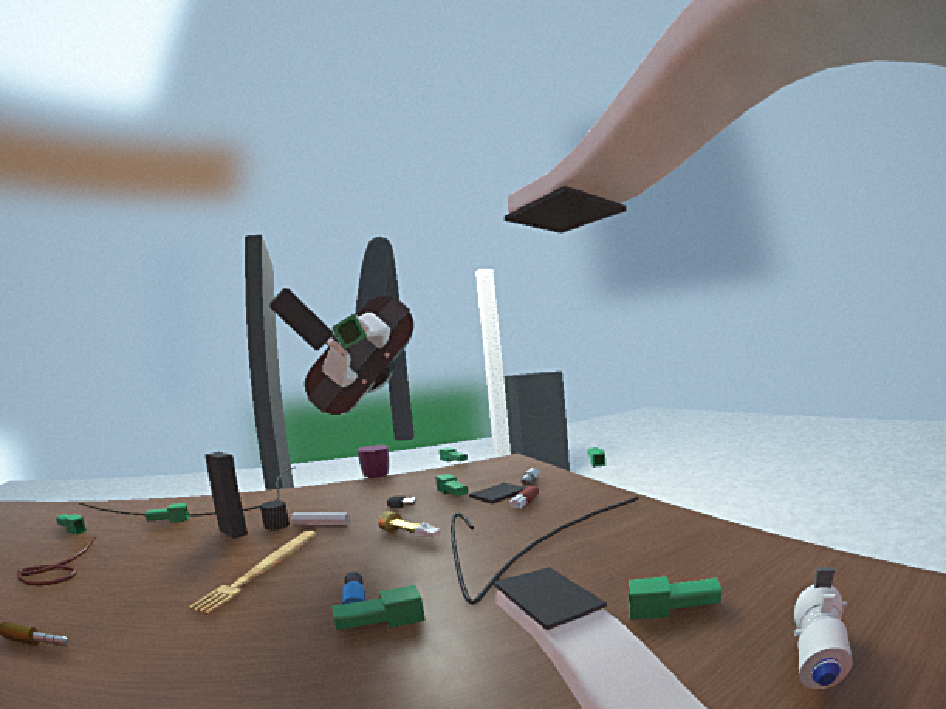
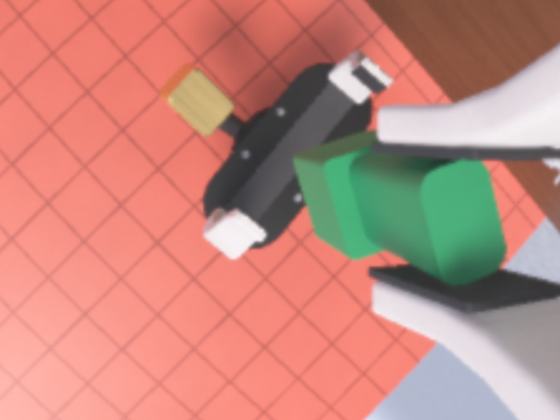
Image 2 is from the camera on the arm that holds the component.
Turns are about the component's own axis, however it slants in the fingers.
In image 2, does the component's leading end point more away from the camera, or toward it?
away
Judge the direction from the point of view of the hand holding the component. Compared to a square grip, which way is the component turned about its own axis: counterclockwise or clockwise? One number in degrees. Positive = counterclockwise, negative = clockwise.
18
